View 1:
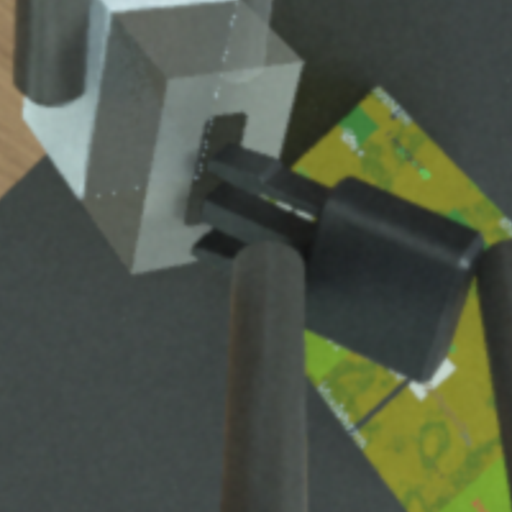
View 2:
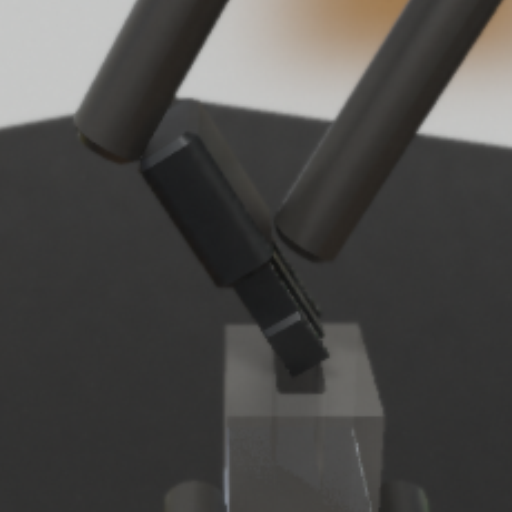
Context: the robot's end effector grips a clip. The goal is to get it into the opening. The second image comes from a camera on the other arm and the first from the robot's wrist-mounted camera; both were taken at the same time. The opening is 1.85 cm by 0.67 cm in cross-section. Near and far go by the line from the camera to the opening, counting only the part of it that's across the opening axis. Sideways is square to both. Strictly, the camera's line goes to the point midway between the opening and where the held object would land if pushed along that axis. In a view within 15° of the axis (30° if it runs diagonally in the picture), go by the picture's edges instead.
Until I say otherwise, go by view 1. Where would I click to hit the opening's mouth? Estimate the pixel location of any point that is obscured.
(215, 170)
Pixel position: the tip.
(209, 199)
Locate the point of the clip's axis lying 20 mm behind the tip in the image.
(341, 259)
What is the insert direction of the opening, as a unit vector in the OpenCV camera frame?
[-0.49, -0.58, 0.65]
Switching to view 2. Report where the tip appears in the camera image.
(307, 343)
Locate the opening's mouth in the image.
(298, 366)
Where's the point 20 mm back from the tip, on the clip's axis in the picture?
(233, 229)
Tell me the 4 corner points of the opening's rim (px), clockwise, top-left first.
(271, 341), (317, 341), (327, 394), (277, 394)
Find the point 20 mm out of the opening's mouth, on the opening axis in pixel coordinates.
(301, 229)
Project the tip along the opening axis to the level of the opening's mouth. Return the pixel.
(306, 357)
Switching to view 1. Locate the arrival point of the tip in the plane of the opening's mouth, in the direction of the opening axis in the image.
(202, 189)
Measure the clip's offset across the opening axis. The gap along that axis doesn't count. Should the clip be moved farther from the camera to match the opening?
No
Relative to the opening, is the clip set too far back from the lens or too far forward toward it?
Too far back from the lens, 1 mm.
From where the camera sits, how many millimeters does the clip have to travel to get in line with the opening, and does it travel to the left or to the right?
3 mm, to the right
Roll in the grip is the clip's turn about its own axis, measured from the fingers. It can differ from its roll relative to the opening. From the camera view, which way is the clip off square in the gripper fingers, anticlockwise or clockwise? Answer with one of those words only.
clockwise
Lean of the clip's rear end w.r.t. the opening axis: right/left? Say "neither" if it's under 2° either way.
Right
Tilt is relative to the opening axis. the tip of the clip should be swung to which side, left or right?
right
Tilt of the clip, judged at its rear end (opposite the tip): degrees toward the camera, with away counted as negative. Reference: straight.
-20°
